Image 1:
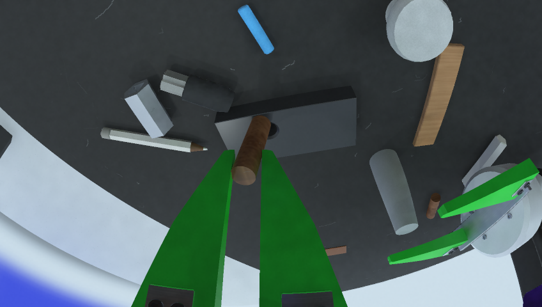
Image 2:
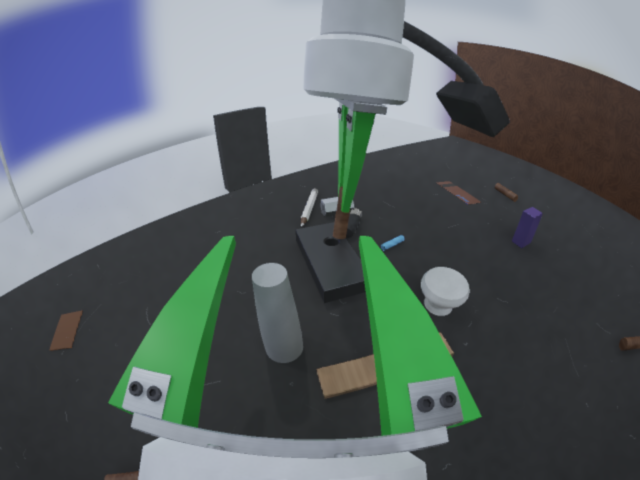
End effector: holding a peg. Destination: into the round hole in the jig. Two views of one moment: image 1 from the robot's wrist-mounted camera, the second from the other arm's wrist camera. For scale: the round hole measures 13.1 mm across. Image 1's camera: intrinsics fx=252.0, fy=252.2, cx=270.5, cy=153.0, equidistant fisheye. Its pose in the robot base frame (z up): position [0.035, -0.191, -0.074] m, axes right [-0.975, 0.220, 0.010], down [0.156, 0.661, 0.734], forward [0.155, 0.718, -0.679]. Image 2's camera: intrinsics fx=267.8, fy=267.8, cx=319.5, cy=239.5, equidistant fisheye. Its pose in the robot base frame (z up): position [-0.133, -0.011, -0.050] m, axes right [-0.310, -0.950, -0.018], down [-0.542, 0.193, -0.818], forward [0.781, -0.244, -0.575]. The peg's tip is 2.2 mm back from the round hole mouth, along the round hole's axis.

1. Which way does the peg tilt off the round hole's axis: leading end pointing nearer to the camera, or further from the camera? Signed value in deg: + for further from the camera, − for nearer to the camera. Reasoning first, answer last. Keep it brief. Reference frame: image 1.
Leading end at [260, 124]
30 mm back along its center line: [250, 153]
If it were straight, that would be at [259, 160]
The difference has a component of 5.3 px nearer to the camera
At about 1.24 px/mm, that's 5.3 / 1.24 = 4.3 mm
Its rear end leans asin(4.3 / 30) = 8° that way, so its leading end points further from the camera
Answer: 8
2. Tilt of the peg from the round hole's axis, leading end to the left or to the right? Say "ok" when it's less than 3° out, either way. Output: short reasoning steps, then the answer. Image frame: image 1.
Leading end at [260, 124]
30 mm back along its center line: [250, 153]
If it were straight, that would be at [259, 160]
The difference has a component of 9.3 px to the left
At about 1.86 px/mm, that's 9.3 / 1.86 = 5.0 mm
Its rear end leans asin(5.0 / 30) = 10° that way, so its leading end points to the right
Answer: Right
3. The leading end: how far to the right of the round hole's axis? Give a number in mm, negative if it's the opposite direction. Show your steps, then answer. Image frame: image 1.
Leading end at [260, 124], round hole at [267, 130]
Gap along the axis ≈ 2.2 mm
Pushed straight in, it lands at [261, 121]
Its miss has a component of 6.4 px to the left
Scale that way ≈ 1.55 px/mm
Offset = 6.4 / 1.55 = 4.1 mm
Answer: -4.1
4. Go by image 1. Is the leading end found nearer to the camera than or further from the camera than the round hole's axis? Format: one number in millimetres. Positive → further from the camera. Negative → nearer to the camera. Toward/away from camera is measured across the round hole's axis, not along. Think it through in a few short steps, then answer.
Image 1: leading end at [260, 124], round hole at [267, 130]
Image 2: leading end at [339, 236], round hole at [331, 241]
Let g be the gap along the axis, d the offset away from image 1's camera, and s the offset to the right in image 1
s ≈ -4.1 mm
In image 1 it looks -4.3 mm out along the axis: 0.67 g + 0.74 d + 0.01 s = -4.3
In image 2 it looks 7.3 mm across the axis (right is positive): -0.99 d + 0.1 s = 7.3
Solving: g = 2.2 mm, d = -7.8 mm
Answer: -7.8
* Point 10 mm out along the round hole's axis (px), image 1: [267, 141]
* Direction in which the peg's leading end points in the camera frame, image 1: [0.15, -0.62, 0.77]
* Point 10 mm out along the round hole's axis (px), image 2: [331, 232]
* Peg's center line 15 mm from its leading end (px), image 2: [341, 221]
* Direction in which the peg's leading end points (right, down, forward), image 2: [-0.11, 0.90, 0.42]
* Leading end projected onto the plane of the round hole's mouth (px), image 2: [339, 238]
